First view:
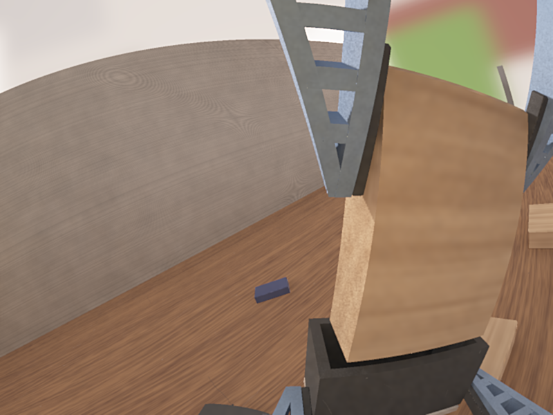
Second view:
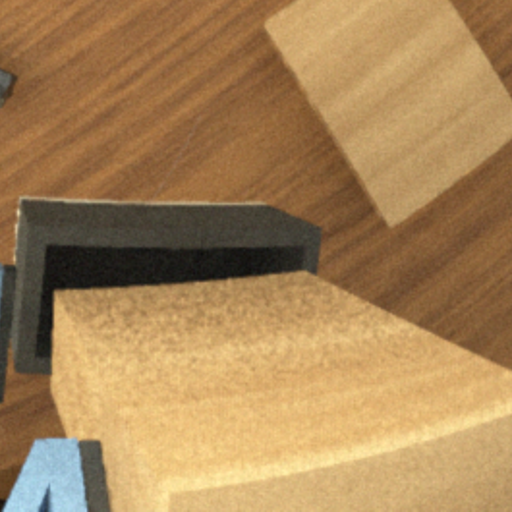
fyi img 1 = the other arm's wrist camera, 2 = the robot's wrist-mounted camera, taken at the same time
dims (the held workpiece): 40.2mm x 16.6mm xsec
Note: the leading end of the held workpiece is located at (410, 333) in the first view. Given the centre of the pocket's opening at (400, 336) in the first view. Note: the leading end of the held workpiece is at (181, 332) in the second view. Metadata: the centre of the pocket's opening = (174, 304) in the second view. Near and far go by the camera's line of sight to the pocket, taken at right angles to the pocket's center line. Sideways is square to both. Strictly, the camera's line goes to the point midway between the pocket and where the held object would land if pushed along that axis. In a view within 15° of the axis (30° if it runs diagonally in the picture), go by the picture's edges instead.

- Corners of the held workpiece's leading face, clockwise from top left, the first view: (333, 323), (449, 310), (478, 336), (349, 362)
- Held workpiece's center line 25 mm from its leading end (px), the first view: (434, 241)
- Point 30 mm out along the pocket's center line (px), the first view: (420, 231)
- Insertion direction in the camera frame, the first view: [0.00, 0.98, 0.20]
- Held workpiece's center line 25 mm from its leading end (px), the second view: (240, 393)
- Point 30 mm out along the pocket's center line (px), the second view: (233, 372)
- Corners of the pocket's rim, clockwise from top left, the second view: (45, 244), (304, 245), (290, 353), (34, 357)
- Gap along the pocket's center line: 4 mm
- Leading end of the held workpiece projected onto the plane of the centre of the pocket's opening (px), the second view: (176, 325)
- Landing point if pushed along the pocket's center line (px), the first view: (407, 343)
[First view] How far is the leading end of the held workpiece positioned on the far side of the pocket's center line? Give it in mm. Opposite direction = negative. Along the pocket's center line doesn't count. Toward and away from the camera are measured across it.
-3
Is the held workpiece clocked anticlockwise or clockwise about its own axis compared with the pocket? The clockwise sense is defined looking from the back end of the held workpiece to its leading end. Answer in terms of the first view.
Anticlockwise
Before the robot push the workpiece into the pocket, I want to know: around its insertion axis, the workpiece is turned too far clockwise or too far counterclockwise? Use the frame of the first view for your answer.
Too far counterclockwise
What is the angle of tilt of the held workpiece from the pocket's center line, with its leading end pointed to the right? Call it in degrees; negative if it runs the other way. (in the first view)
-2
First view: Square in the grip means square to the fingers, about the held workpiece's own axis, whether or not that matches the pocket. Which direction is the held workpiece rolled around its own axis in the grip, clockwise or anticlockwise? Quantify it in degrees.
0°
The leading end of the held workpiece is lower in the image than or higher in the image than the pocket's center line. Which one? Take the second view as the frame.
Lower
